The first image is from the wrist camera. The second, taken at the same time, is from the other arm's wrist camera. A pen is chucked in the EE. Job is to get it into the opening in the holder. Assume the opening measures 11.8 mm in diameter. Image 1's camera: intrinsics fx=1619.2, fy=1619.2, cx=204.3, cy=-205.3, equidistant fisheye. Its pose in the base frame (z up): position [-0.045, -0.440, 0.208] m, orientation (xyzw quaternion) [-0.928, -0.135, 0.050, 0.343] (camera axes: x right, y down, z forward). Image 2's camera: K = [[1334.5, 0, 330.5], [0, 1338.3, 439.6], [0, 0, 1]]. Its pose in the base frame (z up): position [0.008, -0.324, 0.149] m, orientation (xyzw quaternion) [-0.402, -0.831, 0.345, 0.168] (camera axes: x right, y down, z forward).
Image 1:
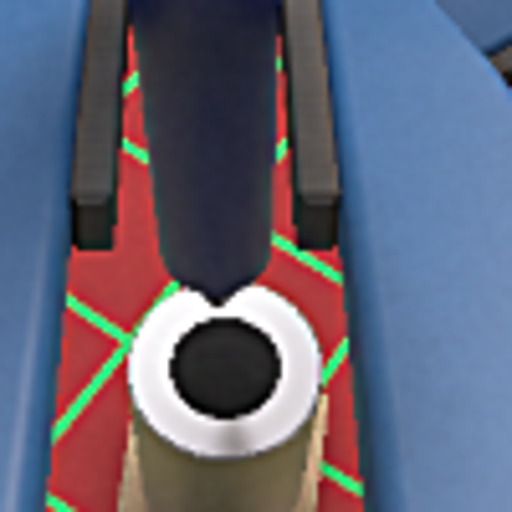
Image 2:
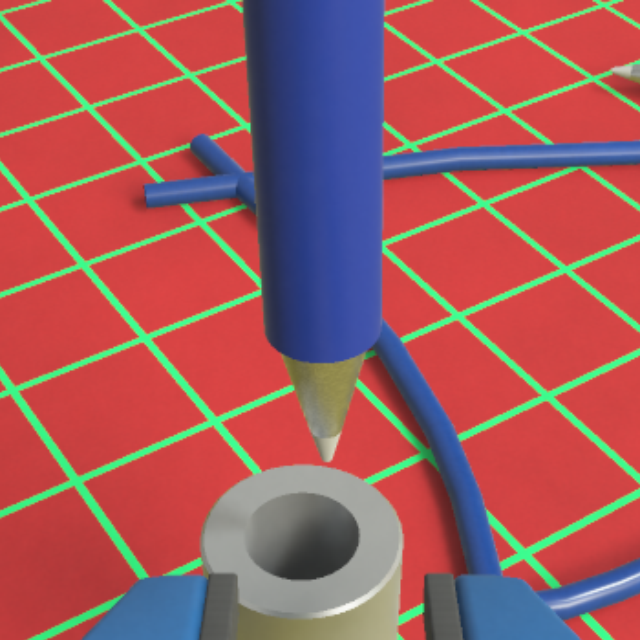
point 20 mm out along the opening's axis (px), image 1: (227, 294)
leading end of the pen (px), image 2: (326, 458)
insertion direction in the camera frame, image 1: [0.00, 0.65, 0.76]
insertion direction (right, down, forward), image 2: [0.00, 0.71, 0.71]
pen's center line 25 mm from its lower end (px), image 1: (213, 203)
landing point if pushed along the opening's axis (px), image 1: (217, 346)
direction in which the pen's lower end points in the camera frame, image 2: [0.02, 0.73, 0.68]
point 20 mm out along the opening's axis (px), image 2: (298, 389)
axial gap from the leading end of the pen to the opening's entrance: 11.3 mm
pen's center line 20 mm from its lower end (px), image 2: (321, 287)
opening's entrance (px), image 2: (301, 535)
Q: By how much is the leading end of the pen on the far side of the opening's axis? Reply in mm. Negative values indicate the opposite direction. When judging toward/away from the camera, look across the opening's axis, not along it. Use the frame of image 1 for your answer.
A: 2.4
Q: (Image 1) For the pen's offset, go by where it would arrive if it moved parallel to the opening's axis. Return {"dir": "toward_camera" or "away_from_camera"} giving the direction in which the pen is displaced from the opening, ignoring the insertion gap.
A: {"dir": "away_from_camera"}
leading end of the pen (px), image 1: (218, 305)
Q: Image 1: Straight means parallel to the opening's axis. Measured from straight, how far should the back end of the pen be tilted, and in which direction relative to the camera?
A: 2°, away from the camera
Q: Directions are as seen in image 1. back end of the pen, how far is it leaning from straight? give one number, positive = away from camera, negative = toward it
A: -2°
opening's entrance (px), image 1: (225, 367)
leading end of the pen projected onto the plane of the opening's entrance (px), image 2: (326, 536)
